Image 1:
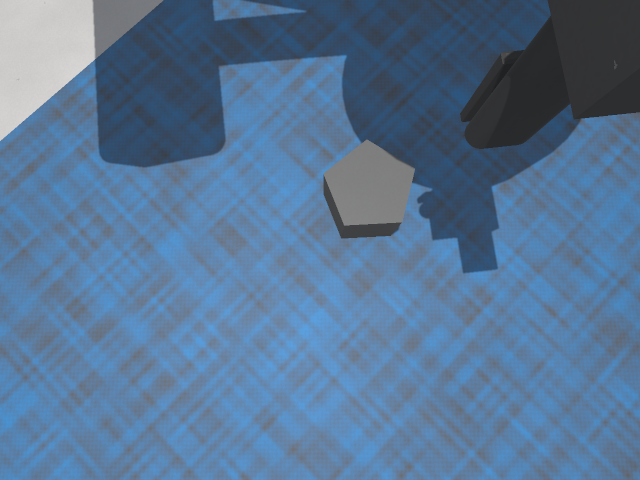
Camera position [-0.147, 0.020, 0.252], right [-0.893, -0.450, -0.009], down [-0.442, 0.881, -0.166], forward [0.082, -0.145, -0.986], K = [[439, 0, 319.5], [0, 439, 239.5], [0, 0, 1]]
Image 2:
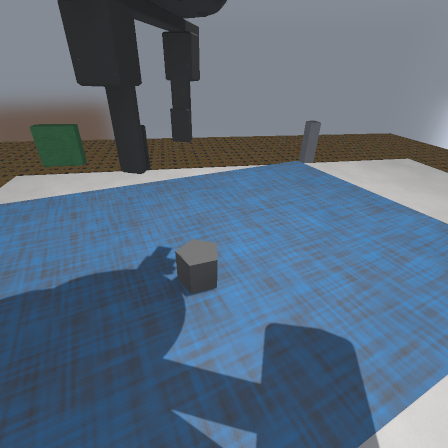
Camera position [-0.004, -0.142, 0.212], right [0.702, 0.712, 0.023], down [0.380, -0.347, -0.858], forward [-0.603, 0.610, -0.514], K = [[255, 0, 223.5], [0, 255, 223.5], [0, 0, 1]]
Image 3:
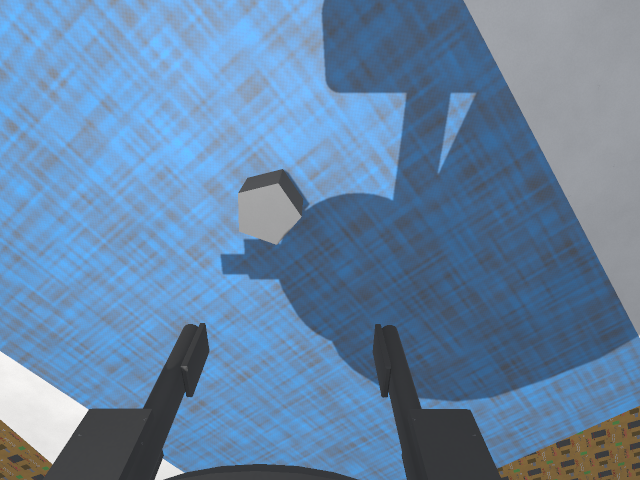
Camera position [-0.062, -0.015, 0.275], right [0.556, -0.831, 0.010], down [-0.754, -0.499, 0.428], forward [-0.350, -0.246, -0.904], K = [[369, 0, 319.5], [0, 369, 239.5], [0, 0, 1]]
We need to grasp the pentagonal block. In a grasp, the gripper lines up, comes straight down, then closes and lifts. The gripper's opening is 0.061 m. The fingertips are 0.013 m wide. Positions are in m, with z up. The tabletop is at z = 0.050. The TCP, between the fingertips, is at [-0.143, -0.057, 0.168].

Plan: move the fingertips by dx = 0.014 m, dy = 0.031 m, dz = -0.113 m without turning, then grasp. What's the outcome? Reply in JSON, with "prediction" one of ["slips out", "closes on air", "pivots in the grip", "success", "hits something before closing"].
{"prediction": "success"}
